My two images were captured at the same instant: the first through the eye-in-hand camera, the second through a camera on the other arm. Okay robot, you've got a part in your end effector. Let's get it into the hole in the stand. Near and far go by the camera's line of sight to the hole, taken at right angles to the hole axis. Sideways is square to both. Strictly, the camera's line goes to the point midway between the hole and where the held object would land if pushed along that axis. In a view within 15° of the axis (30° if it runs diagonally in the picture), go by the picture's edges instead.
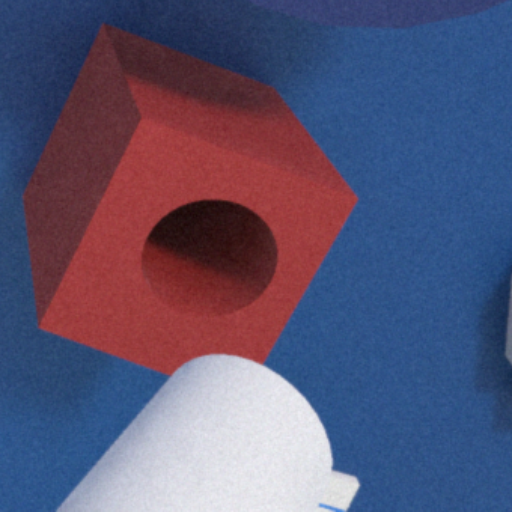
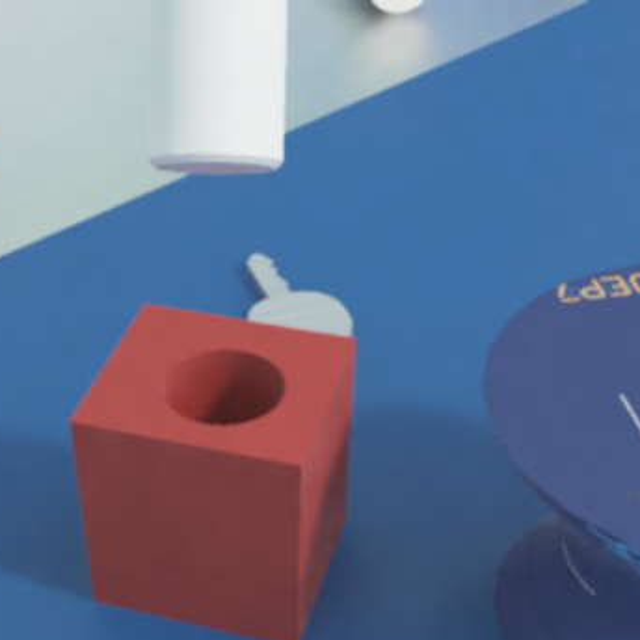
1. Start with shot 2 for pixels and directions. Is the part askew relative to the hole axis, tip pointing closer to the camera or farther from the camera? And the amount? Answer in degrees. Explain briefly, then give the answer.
If it were straight, the part would be seen about 62° from end-on
It's seen about 96° from end-on
Its tail end leans 96 - 62 = 34° farther from the camera, so its tip points closer to the camera
Answer: closer, 34°
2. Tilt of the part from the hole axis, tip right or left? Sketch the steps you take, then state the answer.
Tip at [214, 168]
20 mm back along its center line: [217, 24]
If it were straight, that would be at [210, 33]
The difference has a component of 7.3 px right
At about 7.16 px/mm, that's 7.3 / 7.16 = 1.0 mm
Its tail end leans asin(1.0 / 20) = 3° that way, so its tip points left
Answer: left
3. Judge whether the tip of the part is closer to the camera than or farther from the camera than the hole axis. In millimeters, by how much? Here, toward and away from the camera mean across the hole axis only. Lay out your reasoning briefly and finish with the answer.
Shot 2: tip at [214, 168], hole at [224, 386]
Shot 1: tip at [245, 432], hole at [209, 259]
Let g be the gap along the axis, d the offset away from shot 2's camera, and s the offset to the right in shot 2
s ≈ -0.4 mm
In shot 2 it looks 31.8 mm out along the axis: 0.79 g + 0.61 d = 31.8
In shot 1 it looks -3.9 mm across the axis (right is positive): -0.9 d + 0.44 s = -3.9
Solving: g = 37.1 mm, d = 4.1 mm
Answer: farther, 4.1 mm
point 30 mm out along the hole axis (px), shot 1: [265, 392]
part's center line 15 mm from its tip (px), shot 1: [197, 504]
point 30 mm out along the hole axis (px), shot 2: [219, 224]
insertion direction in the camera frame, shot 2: [0.05, 0.72, 0.70]
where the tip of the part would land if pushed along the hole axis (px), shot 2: [221, 371]
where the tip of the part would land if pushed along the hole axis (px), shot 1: [180, 260]
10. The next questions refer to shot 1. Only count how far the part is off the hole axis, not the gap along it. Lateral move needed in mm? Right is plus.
4.0 mm
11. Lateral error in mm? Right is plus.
-4.0 mm
